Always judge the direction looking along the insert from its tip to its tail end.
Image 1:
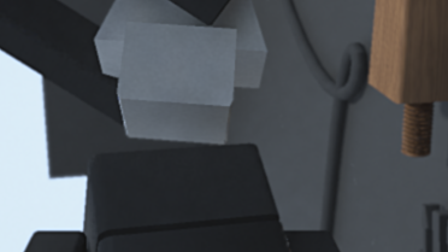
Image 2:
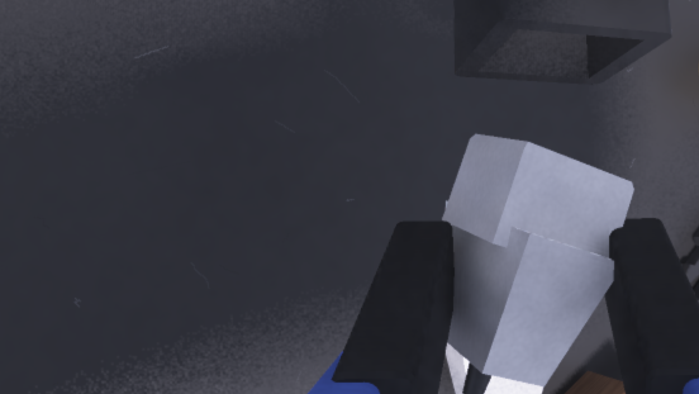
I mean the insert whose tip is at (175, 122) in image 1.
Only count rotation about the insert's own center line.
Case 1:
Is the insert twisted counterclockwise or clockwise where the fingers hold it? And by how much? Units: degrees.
29 degrees counterclockwise
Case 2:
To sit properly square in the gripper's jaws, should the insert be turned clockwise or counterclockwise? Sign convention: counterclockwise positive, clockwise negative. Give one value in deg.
-29
